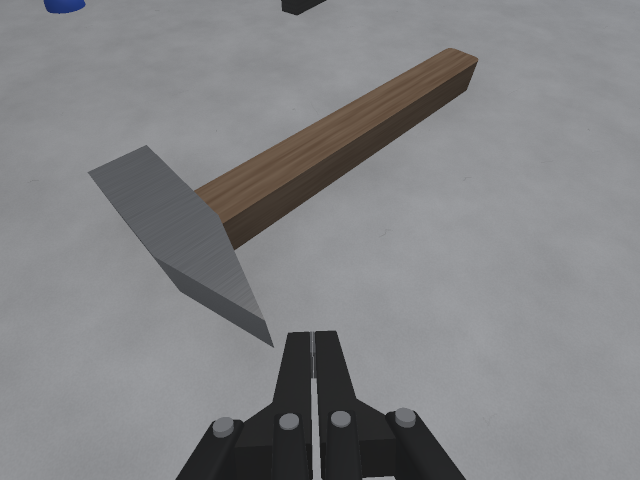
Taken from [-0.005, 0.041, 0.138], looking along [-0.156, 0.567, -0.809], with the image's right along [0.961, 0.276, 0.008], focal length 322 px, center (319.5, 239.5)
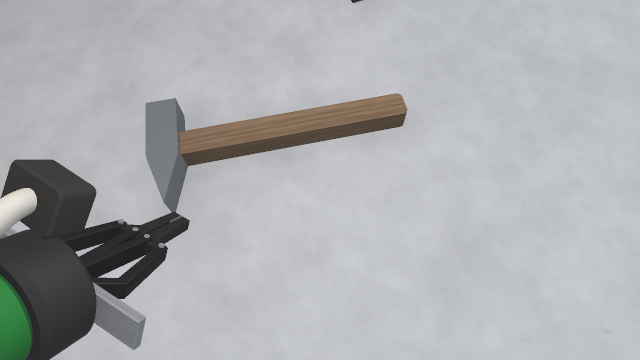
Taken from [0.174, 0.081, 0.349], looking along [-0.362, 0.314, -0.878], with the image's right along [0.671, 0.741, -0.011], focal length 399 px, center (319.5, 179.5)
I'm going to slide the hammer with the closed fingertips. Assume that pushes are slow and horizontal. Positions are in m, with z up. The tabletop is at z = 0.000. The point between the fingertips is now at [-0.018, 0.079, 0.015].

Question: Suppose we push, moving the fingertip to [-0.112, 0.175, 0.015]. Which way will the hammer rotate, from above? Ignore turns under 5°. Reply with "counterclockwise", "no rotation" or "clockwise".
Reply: counterclockwise

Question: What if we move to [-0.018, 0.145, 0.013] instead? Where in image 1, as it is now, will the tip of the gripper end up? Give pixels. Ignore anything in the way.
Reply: [350, 219]

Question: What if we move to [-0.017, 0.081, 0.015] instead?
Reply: [317, 341]

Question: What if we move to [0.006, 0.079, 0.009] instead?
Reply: [371, 366]

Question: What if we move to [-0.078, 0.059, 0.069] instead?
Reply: [46, 283]

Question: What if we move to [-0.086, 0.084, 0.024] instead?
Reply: [152, 278]

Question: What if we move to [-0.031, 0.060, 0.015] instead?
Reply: [260, 387]
